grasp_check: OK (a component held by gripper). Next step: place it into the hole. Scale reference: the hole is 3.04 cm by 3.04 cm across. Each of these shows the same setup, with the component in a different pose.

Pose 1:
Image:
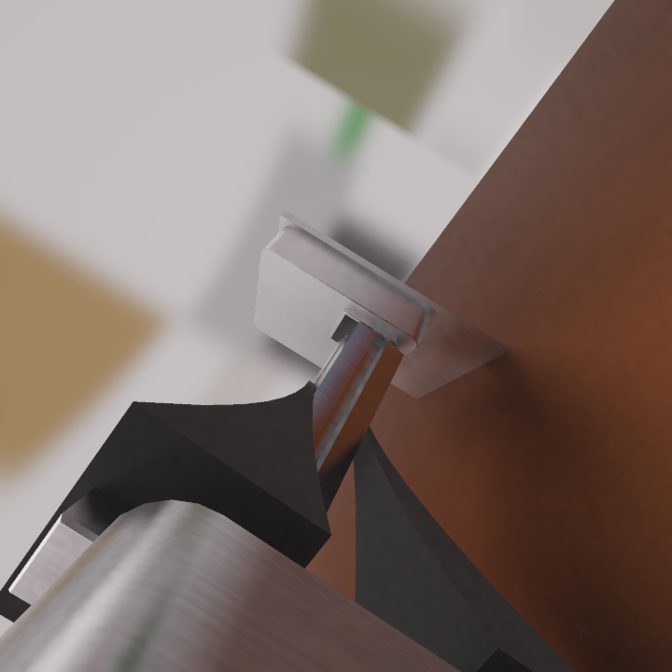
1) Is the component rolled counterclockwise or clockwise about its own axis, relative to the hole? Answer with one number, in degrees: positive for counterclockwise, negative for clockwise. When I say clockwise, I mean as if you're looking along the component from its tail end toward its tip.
-6
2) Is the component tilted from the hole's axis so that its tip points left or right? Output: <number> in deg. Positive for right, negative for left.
2
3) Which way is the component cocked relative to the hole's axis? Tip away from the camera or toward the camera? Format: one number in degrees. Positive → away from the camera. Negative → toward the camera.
0
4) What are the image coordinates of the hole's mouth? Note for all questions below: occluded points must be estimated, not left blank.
(359, 340)
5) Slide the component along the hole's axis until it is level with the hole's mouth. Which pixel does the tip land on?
(370, 345)

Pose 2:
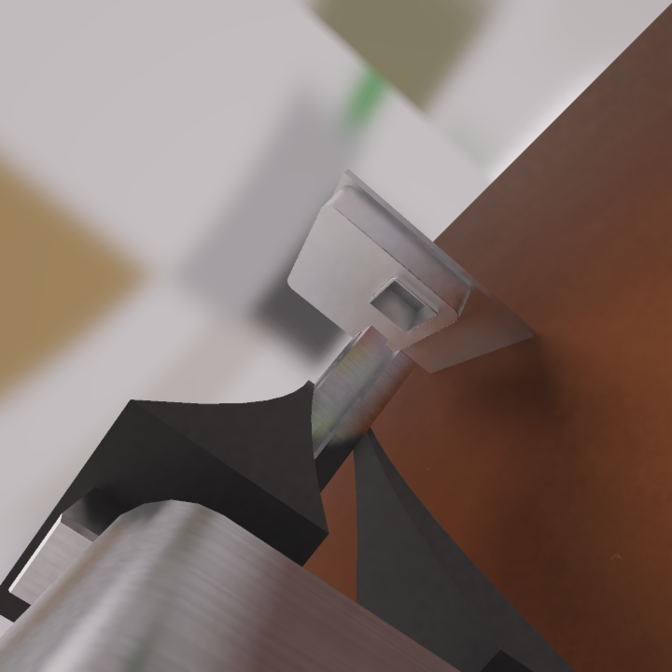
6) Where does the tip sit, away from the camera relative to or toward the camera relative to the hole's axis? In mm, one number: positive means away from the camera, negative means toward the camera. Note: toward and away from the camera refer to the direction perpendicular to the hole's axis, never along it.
-5
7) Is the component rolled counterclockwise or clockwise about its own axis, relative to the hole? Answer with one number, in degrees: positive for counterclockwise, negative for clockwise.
1
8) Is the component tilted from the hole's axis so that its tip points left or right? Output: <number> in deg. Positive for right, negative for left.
7
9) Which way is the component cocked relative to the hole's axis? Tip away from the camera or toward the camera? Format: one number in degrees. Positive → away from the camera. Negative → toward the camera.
-14
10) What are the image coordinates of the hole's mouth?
(400, 308)
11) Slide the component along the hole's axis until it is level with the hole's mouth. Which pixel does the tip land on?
(408, 306)

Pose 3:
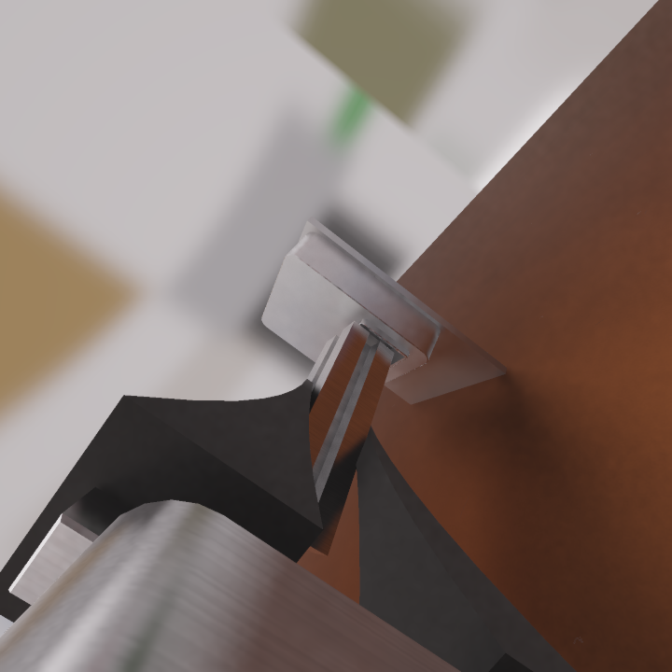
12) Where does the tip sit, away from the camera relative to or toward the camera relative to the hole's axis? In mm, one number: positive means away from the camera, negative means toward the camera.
-2
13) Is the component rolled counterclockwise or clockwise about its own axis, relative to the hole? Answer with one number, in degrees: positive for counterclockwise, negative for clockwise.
-7
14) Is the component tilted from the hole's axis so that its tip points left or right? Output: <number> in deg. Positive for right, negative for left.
-6
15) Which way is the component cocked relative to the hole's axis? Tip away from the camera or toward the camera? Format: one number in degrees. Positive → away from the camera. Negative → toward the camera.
8
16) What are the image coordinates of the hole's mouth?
(371, 350)
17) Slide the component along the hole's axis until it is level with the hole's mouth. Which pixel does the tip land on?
(361, 342)

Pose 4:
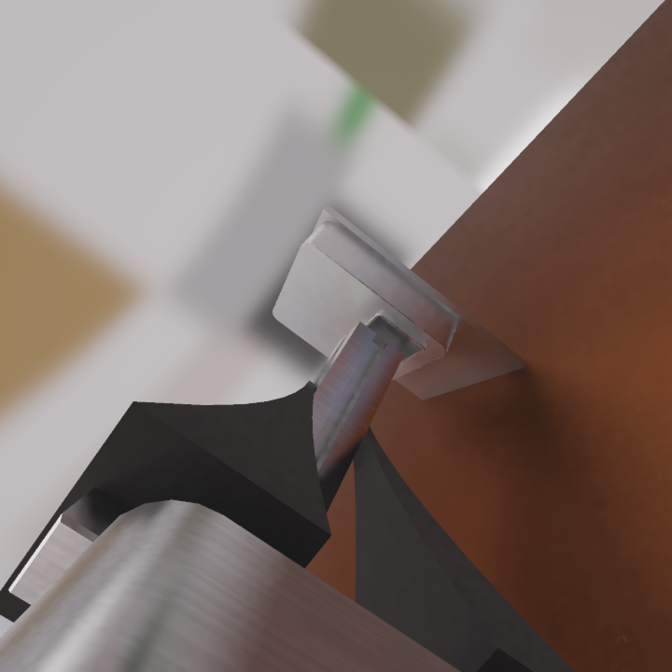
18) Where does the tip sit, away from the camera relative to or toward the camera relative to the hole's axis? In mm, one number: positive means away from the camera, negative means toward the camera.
-1
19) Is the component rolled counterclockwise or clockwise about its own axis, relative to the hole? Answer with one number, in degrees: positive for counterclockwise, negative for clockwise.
0
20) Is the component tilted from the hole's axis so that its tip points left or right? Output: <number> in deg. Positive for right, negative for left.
0
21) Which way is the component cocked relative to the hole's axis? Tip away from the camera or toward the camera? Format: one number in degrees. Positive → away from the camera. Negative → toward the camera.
0
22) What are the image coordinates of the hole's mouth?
(387, 342)
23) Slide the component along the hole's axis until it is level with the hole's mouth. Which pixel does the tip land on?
(376, 335)

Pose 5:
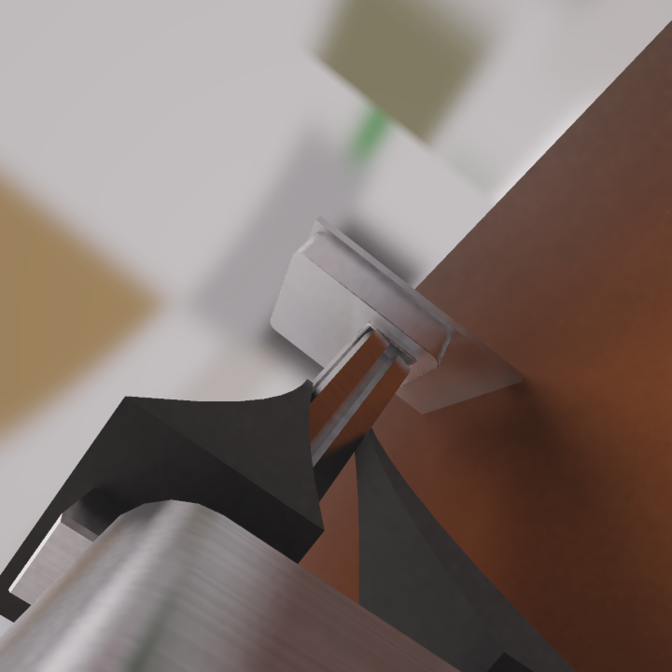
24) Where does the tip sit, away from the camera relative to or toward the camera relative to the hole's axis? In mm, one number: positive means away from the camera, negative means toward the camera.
0
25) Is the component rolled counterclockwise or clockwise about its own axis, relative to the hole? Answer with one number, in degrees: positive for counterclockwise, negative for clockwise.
-11
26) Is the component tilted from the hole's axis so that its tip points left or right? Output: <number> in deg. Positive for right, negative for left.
6
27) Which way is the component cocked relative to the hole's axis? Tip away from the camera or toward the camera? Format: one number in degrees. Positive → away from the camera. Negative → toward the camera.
3
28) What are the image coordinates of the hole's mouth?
(379, 353)
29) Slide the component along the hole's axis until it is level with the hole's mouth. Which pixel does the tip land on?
(379, 353)

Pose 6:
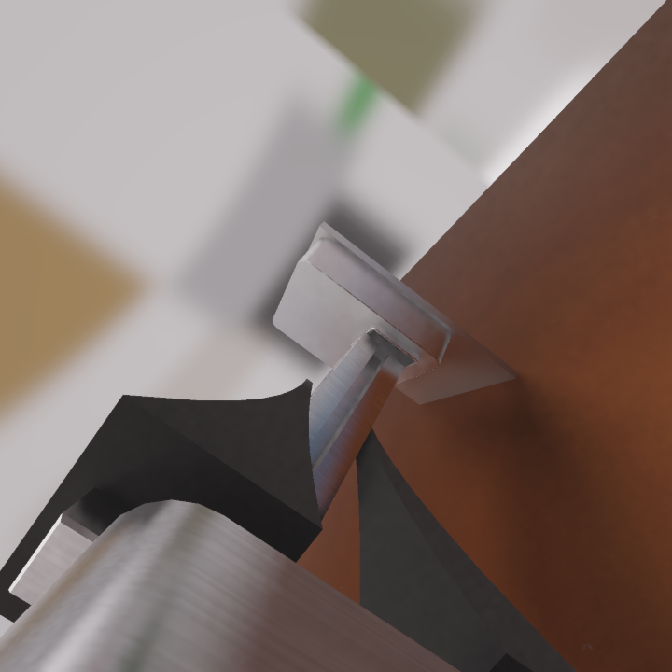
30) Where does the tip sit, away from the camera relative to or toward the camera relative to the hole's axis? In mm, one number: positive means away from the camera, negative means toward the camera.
3
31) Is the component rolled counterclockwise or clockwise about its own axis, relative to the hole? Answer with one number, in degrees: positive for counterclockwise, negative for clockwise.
2
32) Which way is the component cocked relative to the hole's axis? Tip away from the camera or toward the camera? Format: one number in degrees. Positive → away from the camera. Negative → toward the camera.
19
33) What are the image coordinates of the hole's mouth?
(382, 354)
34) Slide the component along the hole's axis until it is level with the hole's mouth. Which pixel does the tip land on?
(375, 353)

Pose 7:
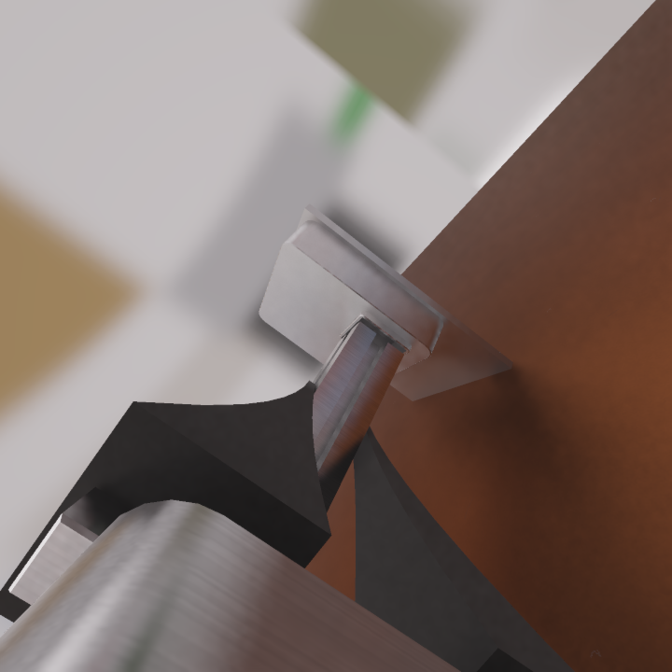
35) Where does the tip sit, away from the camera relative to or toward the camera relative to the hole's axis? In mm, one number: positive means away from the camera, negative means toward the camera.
0
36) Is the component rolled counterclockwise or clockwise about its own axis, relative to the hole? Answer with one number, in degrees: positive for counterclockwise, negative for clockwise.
0
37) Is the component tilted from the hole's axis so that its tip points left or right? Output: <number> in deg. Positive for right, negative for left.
0
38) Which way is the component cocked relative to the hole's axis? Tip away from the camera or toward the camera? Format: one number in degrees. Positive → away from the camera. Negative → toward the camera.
0
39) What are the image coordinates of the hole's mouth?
(371, 344)
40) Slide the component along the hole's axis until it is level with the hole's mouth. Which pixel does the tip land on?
(371, 344)

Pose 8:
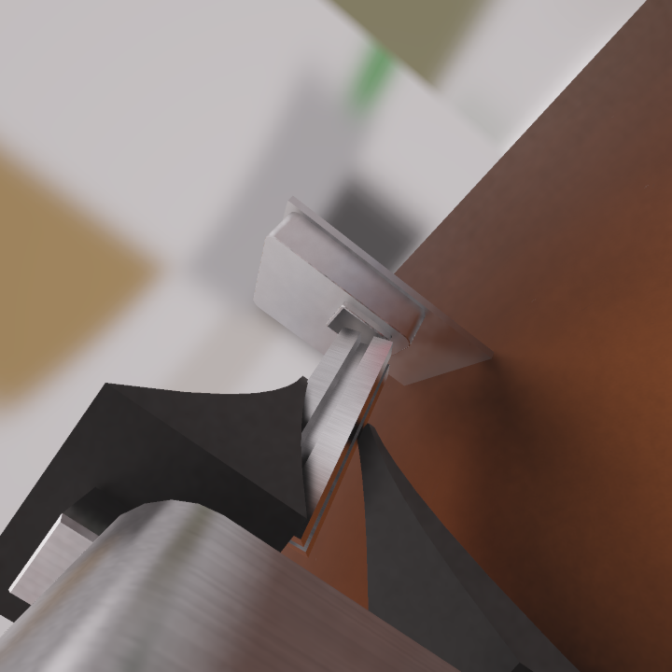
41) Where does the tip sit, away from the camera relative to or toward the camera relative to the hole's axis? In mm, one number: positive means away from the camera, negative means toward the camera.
1
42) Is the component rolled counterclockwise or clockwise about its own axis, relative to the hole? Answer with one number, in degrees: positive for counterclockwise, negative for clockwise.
30
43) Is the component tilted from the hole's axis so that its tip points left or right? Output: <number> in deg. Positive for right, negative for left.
-2
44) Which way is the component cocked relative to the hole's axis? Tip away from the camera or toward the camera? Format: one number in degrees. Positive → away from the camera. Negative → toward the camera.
14
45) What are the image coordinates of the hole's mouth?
(355, 332)
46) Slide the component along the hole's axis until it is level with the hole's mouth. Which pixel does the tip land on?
(371, 344)
